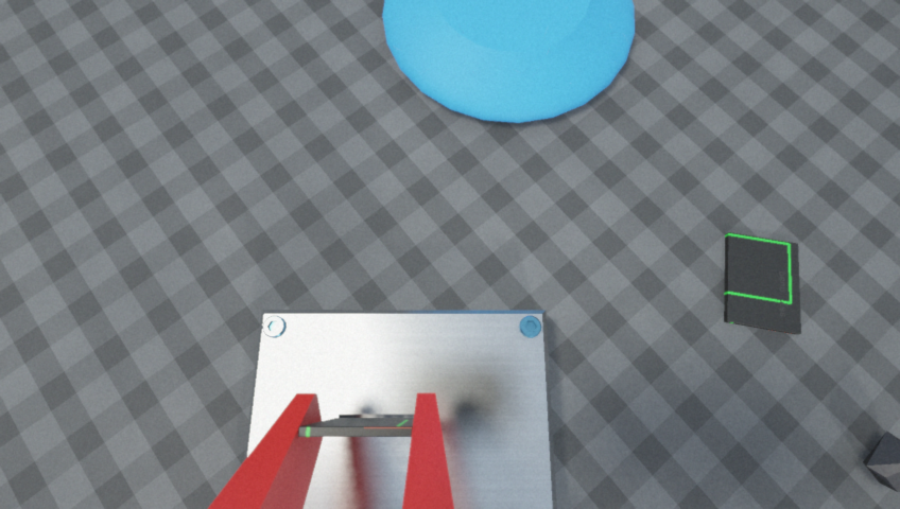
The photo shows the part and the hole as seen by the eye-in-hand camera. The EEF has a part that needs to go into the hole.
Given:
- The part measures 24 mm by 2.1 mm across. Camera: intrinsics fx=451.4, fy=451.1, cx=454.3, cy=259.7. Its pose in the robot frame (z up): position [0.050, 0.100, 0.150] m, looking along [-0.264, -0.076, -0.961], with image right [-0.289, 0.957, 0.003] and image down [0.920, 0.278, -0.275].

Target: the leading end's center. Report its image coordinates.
(378, 421)
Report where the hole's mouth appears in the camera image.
(382, 420)
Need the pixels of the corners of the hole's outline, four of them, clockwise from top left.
(338, 414), (427, 414), (427, 427), (337, 427)
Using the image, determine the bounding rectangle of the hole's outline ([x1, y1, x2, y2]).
[337, 414, 427, 427]
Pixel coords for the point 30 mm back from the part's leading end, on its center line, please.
(357, 430)
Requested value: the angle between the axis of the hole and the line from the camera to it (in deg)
9°
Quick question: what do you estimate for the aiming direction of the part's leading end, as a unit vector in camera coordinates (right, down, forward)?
[-0.01, 0.28, 0.96]
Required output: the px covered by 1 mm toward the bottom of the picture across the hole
3.7
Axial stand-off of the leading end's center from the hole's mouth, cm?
Can't tell exactly from nearly end-on: roughly 0.00 to 1.20 cm. A side view would help.
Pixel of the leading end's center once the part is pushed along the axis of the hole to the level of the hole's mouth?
(380, 420)
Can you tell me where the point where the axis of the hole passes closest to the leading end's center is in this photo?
(381, 421)
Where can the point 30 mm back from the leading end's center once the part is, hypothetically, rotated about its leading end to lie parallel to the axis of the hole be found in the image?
(356, 431)
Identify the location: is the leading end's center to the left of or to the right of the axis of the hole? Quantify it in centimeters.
left, 0.06 cm
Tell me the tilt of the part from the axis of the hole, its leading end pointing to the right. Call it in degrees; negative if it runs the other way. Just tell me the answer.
0
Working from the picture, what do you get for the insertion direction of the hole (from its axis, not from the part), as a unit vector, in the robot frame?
[0.00, 0.00, -1.00]
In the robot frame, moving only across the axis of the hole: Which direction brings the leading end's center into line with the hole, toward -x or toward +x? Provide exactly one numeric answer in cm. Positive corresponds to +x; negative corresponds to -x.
-0.02
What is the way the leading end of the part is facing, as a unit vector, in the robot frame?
[0.00, 0.00, -1.00]
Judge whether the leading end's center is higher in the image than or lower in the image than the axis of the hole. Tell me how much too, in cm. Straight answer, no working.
0.00 cm
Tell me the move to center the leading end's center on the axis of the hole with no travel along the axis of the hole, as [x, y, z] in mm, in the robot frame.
[-0.2, 0.6, 0.0]
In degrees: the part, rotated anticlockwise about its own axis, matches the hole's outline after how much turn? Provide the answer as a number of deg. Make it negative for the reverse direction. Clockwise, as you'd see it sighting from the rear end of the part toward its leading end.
0
